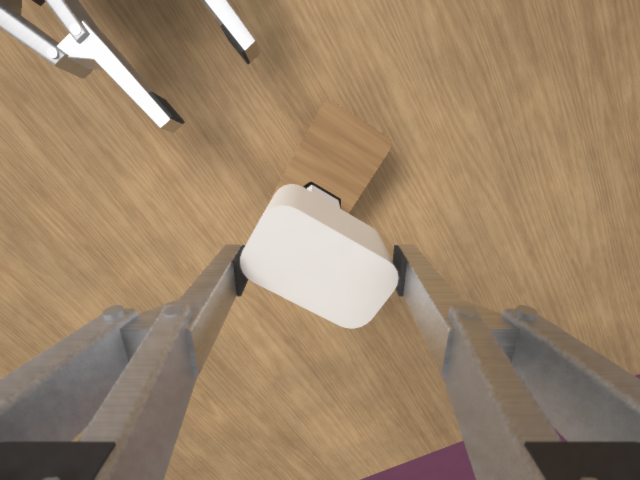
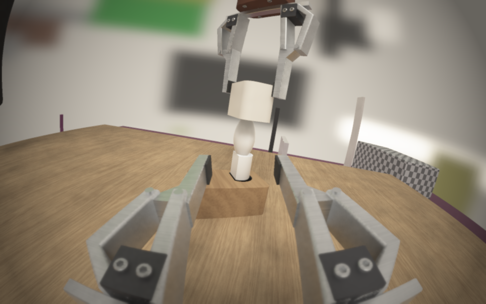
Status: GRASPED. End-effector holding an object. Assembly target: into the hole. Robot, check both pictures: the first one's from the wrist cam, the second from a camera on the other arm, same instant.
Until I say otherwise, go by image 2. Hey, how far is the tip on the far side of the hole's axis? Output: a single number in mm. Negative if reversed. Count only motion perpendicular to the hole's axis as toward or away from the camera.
-0.2
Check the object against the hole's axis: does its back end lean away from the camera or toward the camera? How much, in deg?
0°
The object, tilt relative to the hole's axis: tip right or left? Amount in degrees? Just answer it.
0°
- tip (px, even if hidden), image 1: (319, 201)
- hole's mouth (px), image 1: (318, 202)
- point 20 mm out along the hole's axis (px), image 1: (318, 210)
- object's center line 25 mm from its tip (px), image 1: (319, 211)
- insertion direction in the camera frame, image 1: [0.00, -0.36, 0.93]
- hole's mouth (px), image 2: (239, 176)
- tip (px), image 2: (238, 176)
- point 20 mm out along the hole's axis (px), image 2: (241, 160)
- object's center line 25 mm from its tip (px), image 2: (241, 156)
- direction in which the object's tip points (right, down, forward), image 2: [-0.14, 0.96, 0.24]
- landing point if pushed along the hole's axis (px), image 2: (238, 176)
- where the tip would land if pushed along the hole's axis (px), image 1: (319, 201)
